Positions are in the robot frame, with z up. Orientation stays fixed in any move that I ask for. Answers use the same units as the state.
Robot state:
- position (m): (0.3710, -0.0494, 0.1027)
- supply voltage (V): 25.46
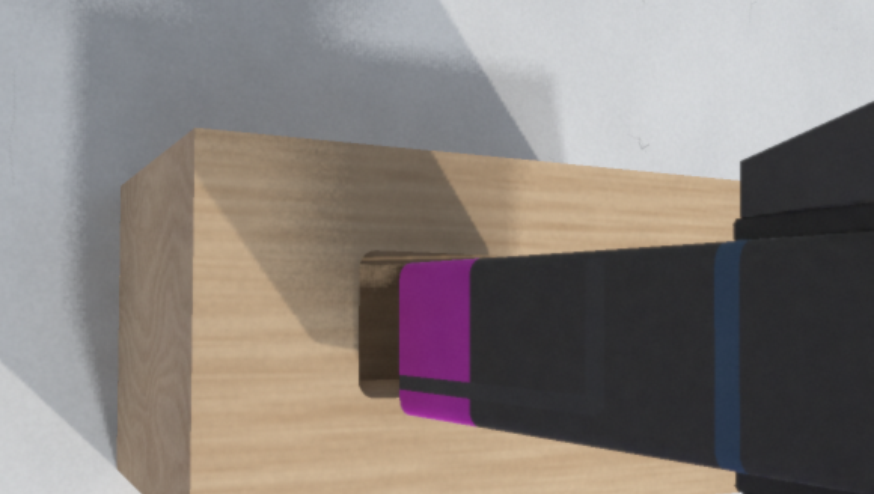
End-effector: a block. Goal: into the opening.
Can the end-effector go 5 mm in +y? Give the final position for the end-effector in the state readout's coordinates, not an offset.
(0.3710, -0.0444, 0.1027)

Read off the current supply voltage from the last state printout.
25.46 V

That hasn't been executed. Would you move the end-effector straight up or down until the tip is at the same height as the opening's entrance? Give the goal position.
(0.3710, -0.0494, 0.0986)
